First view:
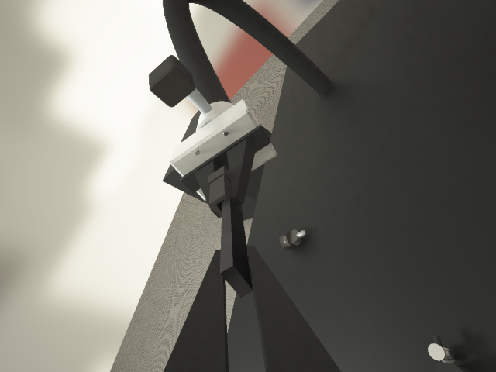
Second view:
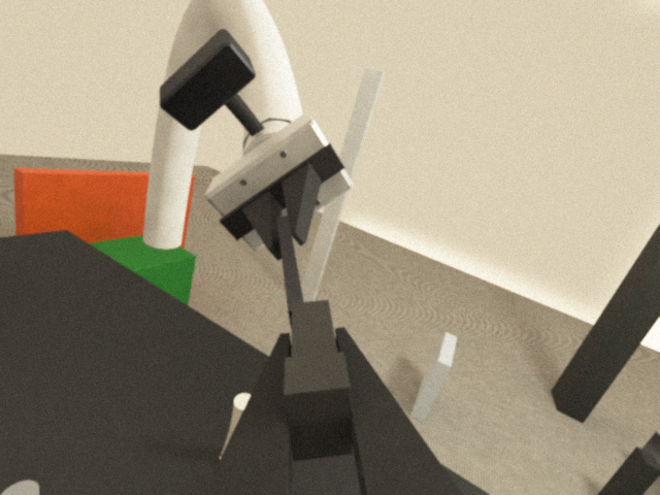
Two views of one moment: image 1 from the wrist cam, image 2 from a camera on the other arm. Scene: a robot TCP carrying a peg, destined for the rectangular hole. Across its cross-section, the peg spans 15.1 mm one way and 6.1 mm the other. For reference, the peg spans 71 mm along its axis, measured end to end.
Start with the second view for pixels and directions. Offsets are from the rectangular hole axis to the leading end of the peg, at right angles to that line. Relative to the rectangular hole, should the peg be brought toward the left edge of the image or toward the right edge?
It should be brought toward the right edge.
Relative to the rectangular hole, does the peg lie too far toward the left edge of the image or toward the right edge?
It lies too far toward the left edge.
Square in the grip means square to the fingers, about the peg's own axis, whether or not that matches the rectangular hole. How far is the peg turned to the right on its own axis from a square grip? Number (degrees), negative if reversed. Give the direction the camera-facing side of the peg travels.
28
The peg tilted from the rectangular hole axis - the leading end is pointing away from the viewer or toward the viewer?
Away
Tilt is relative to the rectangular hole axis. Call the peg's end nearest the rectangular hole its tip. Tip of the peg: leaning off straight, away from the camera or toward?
Away
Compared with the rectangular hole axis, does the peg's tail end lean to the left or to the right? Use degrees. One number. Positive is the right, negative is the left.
-5
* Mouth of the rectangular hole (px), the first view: (226, 210)
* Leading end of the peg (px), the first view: (232, 208)
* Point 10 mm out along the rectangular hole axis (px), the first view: (226, 219)
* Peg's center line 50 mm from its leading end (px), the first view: (235, 251)
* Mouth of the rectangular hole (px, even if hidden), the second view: (312, 326)
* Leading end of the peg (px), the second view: (298, 324)
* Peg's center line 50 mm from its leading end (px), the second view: (287, 249)
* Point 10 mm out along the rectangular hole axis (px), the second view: (310, 310)
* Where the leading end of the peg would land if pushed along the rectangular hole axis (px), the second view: (298, 327)
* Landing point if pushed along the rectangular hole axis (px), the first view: (232, 206)
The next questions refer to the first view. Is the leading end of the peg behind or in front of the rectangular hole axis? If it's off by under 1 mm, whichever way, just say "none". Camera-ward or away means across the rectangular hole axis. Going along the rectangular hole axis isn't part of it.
In front
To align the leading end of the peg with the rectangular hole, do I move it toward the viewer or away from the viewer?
Away
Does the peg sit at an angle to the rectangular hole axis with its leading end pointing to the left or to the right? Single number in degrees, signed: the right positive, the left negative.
1
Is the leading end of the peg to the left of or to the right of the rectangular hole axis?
Right
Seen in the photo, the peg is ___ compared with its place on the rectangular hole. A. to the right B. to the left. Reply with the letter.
A
